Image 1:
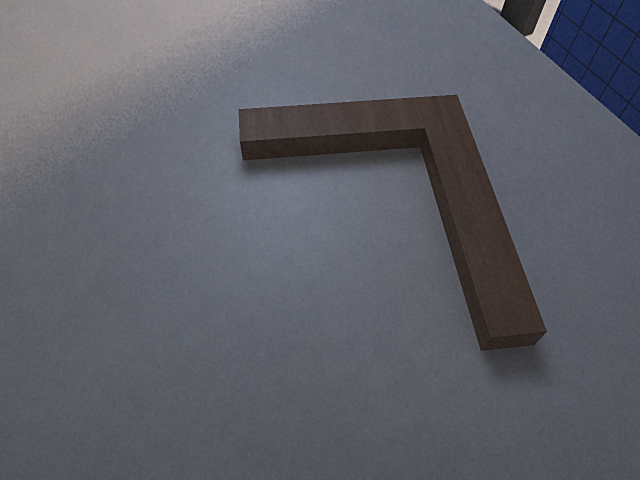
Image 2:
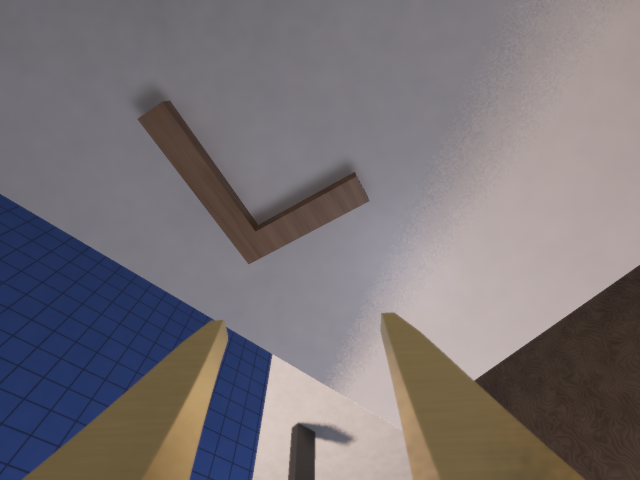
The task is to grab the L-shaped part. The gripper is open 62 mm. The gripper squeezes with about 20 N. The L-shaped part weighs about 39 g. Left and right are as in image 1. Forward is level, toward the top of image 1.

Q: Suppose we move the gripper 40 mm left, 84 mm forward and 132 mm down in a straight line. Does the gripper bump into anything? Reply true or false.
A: false
